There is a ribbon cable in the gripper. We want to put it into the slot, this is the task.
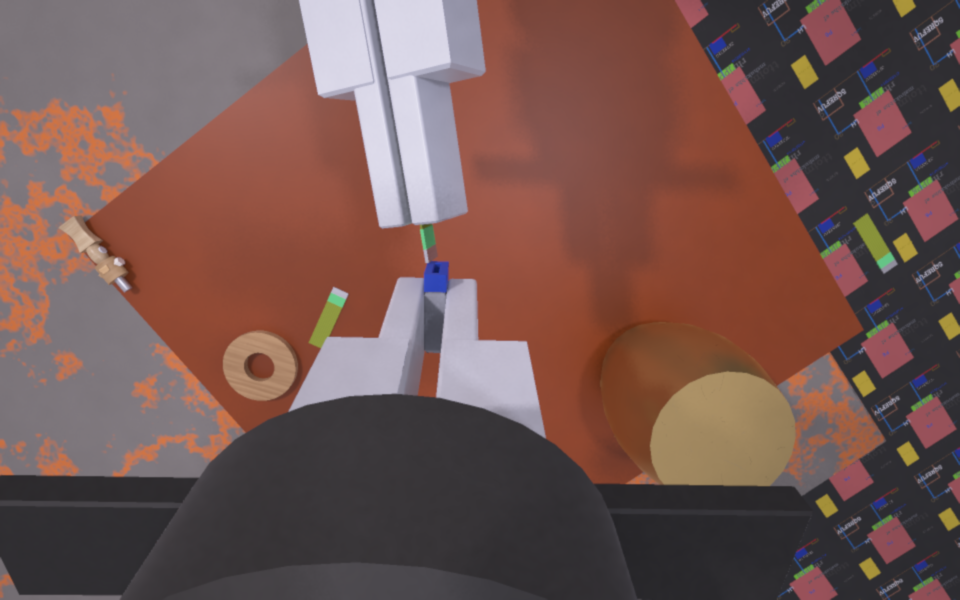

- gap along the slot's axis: 0.3 mm
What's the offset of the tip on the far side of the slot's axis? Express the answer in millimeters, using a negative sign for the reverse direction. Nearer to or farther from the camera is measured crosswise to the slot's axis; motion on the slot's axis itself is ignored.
8.3
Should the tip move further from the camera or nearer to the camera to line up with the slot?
nearer
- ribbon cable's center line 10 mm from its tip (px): [426, 227]
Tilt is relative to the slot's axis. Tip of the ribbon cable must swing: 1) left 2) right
1
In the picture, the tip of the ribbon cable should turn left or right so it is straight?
left
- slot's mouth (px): [436, 267]
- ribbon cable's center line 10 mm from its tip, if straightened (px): [432, 227]
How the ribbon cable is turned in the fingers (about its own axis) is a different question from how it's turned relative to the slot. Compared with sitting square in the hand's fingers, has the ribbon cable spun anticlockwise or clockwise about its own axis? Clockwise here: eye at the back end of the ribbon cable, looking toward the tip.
anticlockwise
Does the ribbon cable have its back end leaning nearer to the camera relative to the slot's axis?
no
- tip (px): [431, 259]
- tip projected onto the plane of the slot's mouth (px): [431, 260]
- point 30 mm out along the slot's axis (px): [437, 160]
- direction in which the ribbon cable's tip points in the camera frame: [0.14, 0.96, 0.24]
